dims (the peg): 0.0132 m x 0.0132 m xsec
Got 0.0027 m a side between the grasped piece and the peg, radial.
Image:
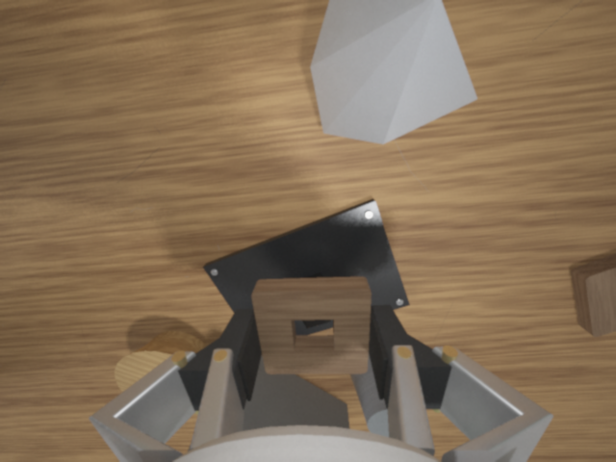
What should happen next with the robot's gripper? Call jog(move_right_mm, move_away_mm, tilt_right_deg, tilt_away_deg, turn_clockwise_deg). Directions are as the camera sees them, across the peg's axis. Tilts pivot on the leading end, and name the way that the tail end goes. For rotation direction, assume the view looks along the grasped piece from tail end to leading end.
jog(-0.1, 0.2, 0, 0, -20)
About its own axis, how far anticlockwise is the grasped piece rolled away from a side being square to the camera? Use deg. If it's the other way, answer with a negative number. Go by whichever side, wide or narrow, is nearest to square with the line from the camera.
4
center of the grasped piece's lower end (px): (313, 320)
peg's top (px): (313, 318)
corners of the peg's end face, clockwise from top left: (301, 314), (318, 309), (325, 322), (308, 327)
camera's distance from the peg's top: 12.7 cm
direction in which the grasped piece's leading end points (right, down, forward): [0.04, -0.39, 0.92]
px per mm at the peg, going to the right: 2.0
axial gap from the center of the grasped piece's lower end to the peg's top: 2 mm
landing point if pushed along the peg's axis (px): (313, 318)
